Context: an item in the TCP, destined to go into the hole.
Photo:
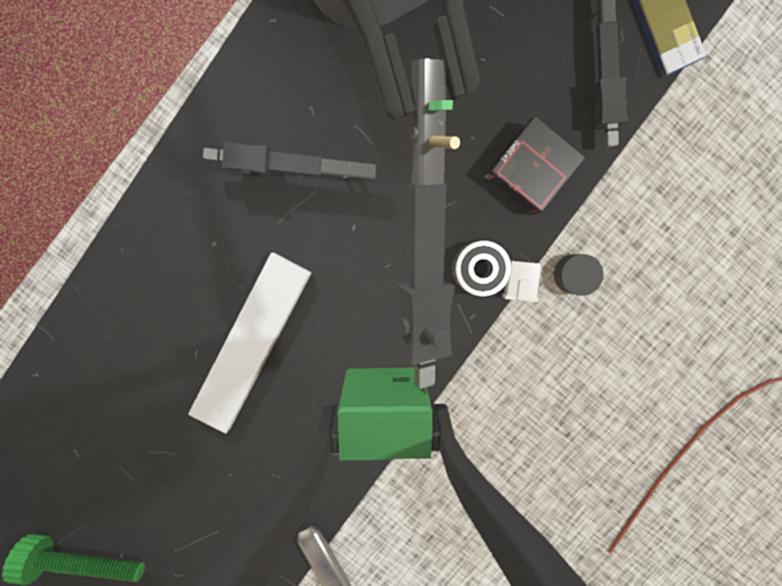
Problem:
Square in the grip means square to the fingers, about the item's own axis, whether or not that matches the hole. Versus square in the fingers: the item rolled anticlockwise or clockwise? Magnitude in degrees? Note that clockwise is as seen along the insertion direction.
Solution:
Can't tell exactly from this view: probably between 9 degrees anticlockwise and 37 degrees anticlockwise. I'd look again from closer, or from another side.
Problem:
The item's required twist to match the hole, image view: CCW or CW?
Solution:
CW
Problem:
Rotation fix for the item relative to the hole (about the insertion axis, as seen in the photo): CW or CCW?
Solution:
CW
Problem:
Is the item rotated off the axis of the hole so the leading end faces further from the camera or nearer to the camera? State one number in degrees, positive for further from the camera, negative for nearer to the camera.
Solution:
+9
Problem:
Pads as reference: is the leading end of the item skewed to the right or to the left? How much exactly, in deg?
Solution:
left, 16 degrees
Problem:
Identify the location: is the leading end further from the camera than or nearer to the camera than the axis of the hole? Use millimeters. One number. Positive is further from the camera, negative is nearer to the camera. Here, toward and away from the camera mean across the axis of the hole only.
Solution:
-7.3
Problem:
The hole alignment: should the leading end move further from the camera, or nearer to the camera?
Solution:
further
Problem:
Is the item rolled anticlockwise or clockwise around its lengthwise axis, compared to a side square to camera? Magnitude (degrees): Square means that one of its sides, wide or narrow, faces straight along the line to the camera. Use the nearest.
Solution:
Unclear from this view: somewhere between 23 degrees anticlockwise and 51 degrees anticlockwise. A closer look or another angle would help.
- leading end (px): [424, 384]
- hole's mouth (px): [401, 378]
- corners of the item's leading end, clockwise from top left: [415, 383], [428, 380], [433, 385], [420, 388]
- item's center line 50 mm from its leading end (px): [426, 229]
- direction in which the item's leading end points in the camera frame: [0.02, 0.93, 0.37]
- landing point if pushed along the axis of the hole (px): [424, 388]
